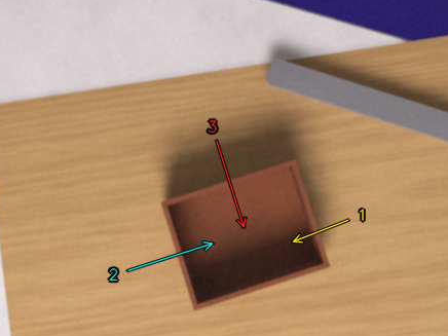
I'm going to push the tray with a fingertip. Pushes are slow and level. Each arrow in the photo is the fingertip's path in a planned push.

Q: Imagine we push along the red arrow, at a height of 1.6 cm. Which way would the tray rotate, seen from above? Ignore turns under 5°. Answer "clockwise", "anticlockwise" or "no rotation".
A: no rotation
